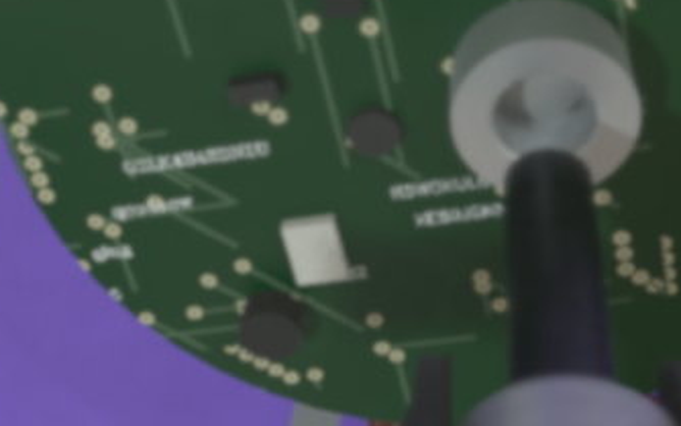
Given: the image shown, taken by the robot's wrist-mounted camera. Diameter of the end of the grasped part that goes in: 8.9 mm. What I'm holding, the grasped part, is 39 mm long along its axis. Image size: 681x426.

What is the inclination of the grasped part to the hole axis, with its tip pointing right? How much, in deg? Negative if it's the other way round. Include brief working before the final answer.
Tip at (548, 183)
20 mm back along its center line: (558, 335)
If it were straight, that would be at (565, 323)
The difference has a component of 8.4 px left
At about 11.78 px/mm, that's 8.4 / 11.78 = 0.7 mm
Its rear end leans asin(0.7 / 20) = 2° that way, so its tip points right
So: 2
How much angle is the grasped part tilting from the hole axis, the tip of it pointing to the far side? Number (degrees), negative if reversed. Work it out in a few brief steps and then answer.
If it were straight, the grasped part would be seen about 37° from end-on
It's seen about 40° from end-on
Its rear end leans 40 - 37 = 3° to the far side, so its tip points to the near side
So: -3
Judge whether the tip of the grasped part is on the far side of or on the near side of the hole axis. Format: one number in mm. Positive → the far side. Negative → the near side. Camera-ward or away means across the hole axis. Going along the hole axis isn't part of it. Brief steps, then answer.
Tip at (548, 183), hole at (545, 120)
Gap along the axis ≈ 7.6 mm
Pushed straight in, it lands at (542, 139)
Its miss has a component of 18.7 px to the far side
Scale that way ≈ 7.94 px/mm
Offset = 18.7 / 7.94 = 2.4 mm
So: 2.4
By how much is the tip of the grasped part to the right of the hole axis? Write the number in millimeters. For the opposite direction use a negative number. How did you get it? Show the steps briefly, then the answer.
Tip at (548, 183), hole at (545, 120)
Gap along the axis ≈ 7.6 mm
Pushed straight in, it lands at (542, 139)
Its miss has a component of 5.0 px left
Scale that way ≈ 9.6 px/mm
Offset = 5.0 / 9.6 = 0.5 mm
So: -0.5
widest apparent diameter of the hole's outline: 105 px
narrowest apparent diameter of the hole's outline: 87 px
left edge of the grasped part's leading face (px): (503, 186)
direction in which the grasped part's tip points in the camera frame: [0.07, -0.53, 0.84]
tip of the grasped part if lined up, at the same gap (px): (550, 163)
